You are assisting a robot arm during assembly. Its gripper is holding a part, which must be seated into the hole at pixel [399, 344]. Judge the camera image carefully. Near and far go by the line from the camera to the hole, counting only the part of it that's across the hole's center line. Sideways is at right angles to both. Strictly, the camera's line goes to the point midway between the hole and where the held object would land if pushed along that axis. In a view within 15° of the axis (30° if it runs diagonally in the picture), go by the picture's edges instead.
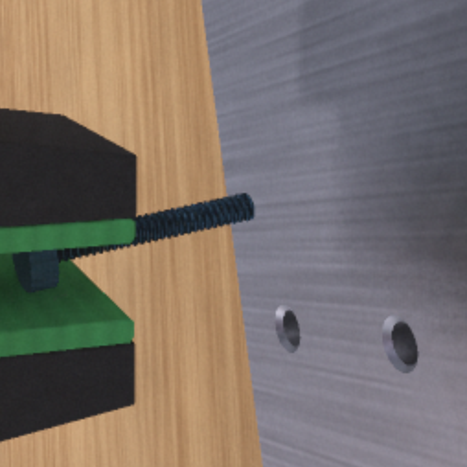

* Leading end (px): (248, 206)
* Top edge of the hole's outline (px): (394, 322)
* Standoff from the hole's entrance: 10.4 mm
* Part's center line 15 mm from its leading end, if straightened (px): (118, 216)
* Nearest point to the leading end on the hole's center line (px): (307, 356)
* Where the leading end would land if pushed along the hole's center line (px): (332, 199)
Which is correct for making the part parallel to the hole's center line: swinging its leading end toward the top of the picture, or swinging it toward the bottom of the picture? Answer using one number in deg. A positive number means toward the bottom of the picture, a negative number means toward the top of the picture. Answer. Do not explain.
7
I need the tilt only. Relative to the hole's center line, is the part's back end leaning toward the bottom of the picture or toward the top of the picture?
Down
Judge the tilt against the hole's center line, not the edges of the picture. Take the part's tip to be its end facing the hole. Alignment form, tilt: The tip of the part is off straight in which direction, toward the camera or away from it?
The tip is off straight by 3° toward the camera.
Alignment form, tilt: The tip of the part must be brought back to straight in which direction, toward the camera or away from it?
The tip must be brought back 3° away from the camera.
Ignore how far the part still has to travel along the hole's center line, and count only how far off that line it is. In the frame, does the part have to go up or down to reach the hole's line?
It has to go down in the frame.
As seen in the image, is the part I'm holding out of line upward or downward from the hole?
upward
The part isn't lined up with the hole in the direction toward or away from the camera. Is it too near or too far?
Too far
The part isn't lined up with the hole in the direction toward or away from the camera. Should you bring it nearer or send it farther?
Nearer
